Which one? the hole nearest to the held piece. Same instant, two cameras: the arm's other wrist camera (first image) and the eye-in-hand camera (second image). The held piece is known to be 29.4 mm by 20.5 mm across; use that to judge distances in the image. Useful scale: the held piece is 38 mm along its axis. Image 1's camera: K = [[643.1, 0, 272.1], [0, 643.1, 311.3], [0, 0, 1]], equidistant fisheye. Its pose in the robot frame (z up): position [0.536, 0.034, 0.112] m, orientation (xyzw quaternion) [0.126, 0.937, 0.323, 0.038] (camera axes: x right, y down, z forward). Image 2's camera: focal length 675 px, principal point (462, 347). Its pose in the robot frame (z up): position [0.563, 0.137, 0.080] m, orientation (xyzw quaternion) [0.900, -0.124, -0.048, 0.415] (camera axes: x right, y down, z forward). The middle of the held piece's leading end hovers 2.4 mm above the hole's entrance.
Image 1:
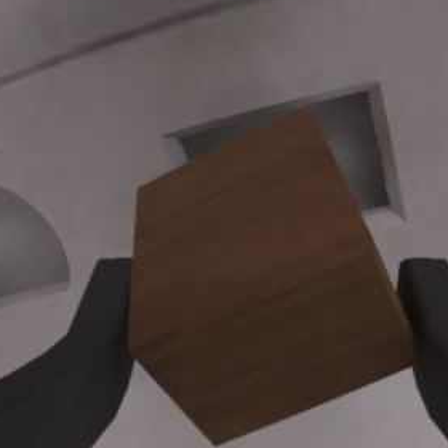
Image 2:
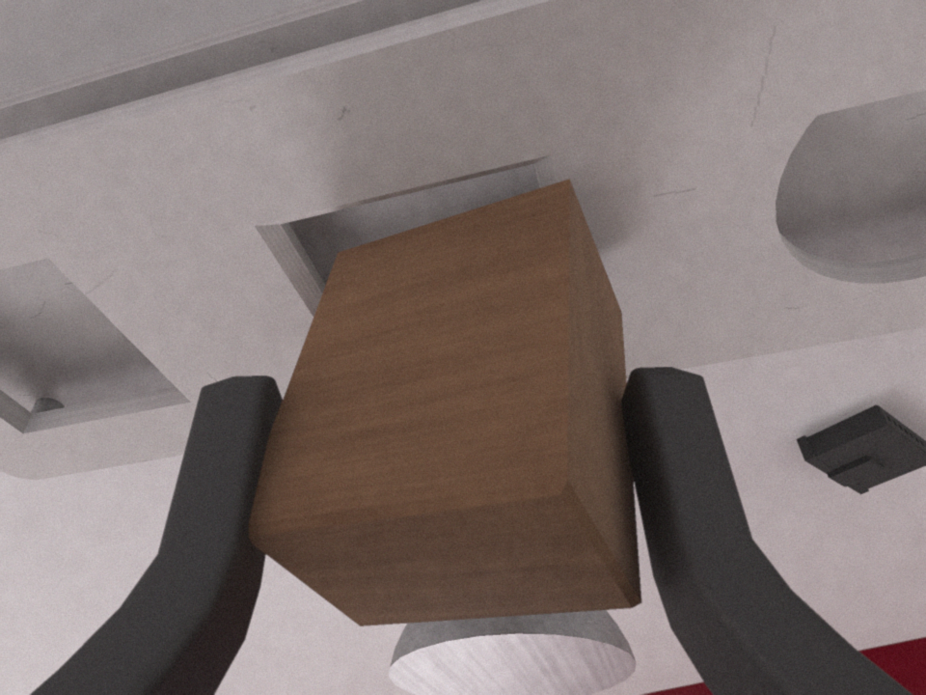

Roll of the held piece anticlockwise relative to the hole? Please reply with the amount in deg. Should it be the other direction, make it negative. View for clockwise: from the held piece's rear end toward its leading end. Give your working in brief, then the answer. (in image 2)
Across its leading end, its midline runs from (385, 305) to (591, 248)
Matched to the hole, that would run from (377, 292) to (595, 263)
So it's rolled about 10° anticlockwise
Answer: 10

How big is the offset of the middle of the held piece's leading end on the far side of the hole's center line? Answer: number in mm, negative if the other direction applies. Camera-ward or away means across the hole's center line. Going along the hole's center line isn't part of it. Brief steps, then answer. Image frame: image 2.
Image 2: leading end at (482, 278), hole at (430, 274)
Image 1: leading end at (249, 194), hole at (288, 179)
Let g be the gap along the axis, d the offset away from image 2's camera, and s the offset to the right in image 2
s ≈ 6.4 mm
In image 2 it looks 0.3 mm out along the axis: 0.69 g + 0.73 d - 0.04 s = 0.3
In image 1 it looks 1.9 mm out along the axis: 0.44 g - 0.89 d - 0.07 s = 1.9
Solving: g = 2.4 mm, d = -1.5 mm
Answer: -1.5

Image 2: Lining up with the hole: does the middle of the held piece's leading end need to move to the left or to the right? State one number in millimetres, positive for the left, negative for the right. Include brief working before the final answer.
Leading end at (482, 278), hole at (430, 274)
Gap along the axis ≈ 2.4 mm
Pushed straight in, it lands at (481, 265)
Its miss has a component of 50.7 px to the right
Scale that way ≈ 7.87 px/mm
Offset = 50.7 / 7.87 = 6.4 mm
Answer: 6.4

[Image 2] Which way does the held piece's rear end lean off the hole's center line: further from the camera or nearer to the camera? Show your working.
If it were straight, the held piece would be seen about 44° from end-on
It's seen about 41° from end-on
Its rear end leans 44 - 41 = 3° nearer to the camera, so its leading end points further from the camera
Answer: Nearer

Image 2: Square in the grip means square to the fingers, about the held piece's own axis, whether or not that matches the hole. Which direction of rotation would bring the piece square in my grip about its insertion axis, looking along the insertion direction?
Clockwise

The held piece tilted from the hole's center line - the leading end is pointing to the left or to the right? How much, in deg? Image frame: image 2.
7° right

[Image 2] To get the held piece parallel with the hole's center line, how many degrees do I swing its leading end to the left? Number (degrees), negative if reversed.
7
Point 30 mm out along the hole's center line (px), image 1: (296, 286)
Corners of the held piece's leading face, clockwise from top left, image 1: (143, 187), (304, 108), (348, 202), (200, 270)
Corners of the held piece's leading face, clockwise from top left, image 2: (347, 251), (565, 182), (614, 305), (418, 352)
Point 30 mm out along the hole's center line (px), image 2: (426, 483)
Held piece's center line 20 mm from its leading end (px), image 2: (464, 405)
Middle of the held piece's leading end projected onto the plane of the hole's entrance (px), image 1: (249, 187)

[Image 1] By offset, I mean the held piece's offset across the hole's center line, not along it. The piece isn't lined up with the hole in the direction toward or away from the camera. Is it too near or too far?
Too far
